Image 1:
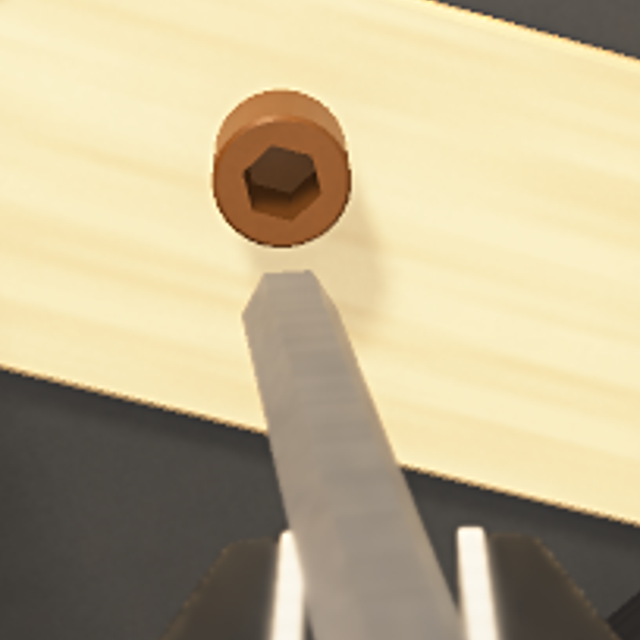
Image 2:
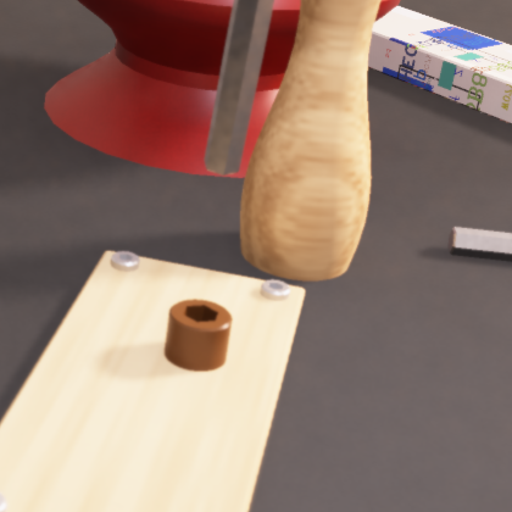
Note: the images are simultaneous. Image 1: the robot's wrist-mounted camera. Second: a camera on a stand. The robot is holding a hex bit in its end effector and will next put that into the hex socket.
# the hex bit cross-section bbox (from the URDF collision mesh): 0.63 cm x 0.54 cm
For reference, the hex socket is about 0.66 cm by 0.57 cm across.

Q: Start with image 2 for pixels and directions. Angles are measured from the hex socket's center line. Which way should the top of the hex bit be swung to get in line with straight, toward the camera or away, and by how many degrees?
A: Away from the camera, 4°
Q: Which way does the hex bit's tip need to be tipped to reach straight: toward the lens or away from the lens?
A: Toward the lens, by 4°.
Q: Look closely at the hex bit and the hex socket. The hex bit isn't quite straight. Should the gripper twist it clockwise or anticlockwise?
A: clockwise
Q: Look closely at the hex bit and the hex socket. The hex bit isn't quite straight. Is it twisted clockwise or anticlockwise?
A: anticlockwise
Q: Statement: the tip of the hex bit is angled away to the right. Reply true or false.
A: false
